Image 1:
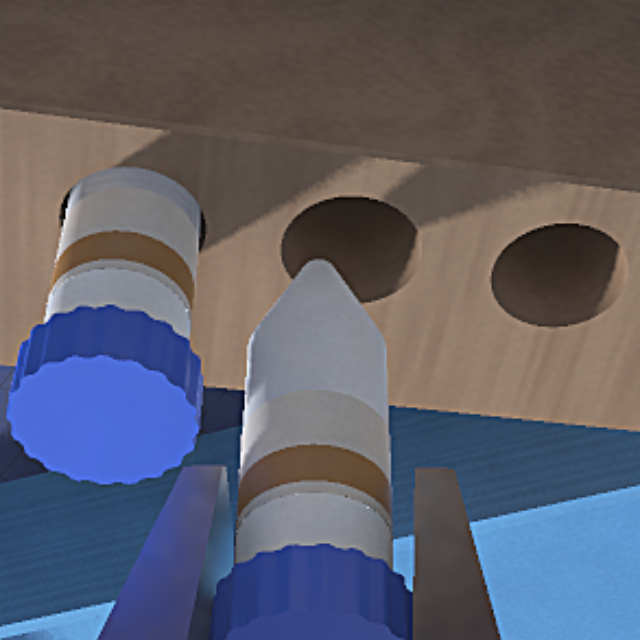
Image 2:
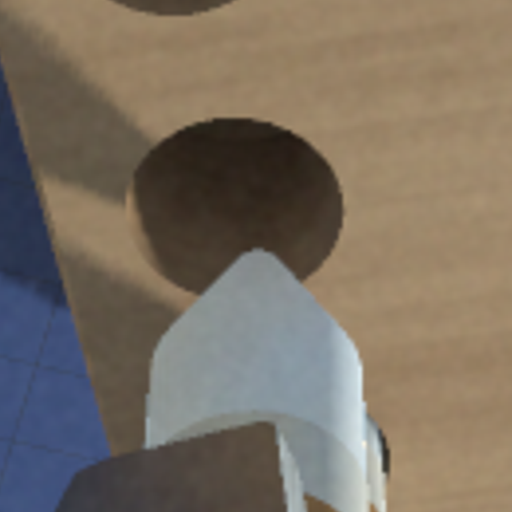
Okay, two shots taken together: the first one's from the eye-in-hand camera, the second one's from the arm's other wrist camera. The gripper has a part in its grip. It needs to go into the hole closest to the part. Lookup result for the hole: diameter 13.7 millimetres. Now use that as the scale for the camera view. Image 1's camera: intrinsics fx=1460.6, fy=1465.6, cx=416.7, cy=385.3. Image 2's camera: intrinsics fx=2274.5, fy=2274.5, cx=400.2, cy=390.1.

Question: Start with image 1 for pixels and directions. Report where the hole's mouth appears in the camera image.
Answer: (351, 251)
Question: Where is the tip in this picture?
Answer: (318, 272)
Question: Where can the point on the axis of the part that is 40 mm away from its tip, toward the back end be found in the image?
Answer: (313, 612)
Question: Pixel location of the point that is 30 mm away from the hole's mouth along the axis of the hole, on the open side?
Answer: (354, 488)
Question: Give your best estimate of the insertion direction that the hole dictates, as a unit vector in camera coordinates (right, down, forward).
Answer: [-0.04, -0.71, 0.70]
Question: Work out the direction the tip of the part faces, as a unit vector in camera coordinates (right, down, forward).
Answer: [-0.04, -0.71, 0.71]
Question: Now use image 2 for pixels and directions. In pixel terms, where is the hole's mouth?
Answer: (235, 211)
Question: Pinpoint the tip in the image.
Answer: (258, 271)
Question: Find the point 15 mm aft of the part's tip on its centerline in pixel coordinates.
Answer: (255, 419)
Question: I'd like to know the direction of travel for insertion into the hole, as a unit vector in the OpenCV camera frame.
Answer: [-0.05, -0.61, 0.79]
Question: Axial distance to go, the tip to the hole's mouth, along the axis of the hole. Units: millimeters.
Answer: 2 mm
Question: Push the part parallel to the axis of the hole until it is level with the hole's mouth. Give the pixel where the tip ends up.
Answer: (258, 249)
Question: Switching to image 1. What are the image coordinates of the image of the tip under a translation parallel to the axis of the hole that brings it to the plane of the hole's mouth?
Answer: (318, 255)
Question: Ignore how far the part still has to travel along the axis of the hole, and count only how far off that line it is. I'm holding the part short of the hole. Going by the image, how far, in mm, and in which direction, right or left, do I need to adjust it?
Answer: 3 mm, right
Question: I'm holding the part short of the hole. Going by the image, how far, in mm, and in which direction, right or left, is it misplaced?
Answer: 3 mm, left
